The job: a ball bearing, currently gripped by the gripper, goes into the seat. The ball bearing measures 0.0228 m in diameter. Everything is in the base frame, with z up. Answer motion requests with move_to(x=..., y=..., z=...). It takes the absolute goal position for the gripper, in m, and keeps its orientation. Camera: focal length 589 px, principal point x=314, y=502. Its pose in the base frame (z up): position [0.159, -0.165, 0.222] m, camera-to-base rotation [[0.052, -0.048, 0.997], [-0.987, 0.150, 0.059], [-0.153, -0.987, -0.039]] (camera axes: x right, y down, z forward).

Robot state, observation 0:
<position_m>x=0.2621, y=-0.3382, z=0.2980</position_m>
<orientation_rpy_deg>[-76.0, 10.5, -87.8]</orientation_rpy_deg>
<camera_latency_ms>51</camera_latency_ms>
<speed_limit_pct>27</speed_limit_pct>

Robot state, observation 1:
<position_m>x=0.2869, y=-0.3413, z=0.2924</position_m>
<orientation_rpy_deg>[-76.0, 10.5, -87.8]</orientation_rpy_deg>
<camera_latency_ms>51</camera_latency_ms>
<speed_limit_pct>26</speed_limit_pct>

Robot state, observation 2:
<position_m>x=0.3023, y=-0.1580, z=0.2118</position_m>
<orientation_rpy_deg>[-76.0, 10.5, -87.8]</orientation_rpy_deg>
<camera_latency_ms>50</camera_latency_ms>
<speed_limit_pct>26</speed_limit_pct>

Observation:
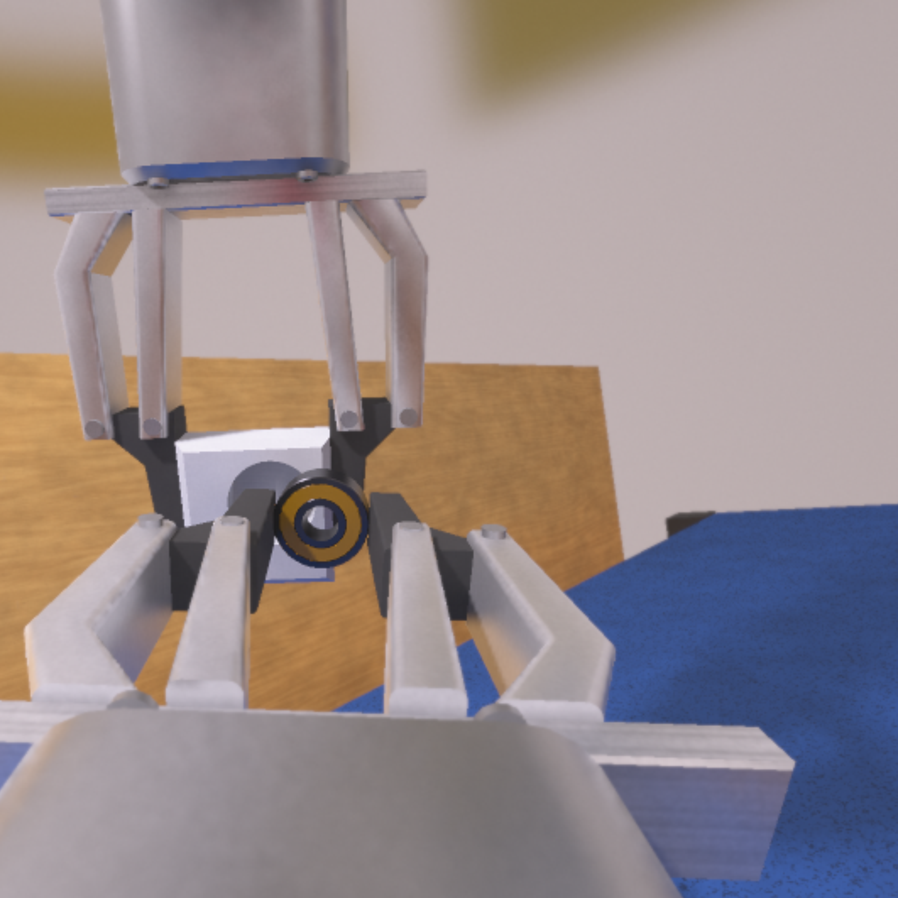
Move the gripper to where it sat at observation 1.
move_to(x=0.2869, y=-0.3413, z=0.2924)
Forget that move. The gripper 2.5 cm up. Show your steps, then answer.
Now at x=0.3023, y=-0.1580, z=0.2118
Move by x=0.0000, y=0.0000, z=0.0250
x: 0.3023 + 0.0000 = 0.3023
y: -0.1580 + 0.0000 = -0.1580
z: 0.2118 + 0.0250 = 0.2368
Answer: move_to(x=0.3023, y=-0.1580, z=0.2368)
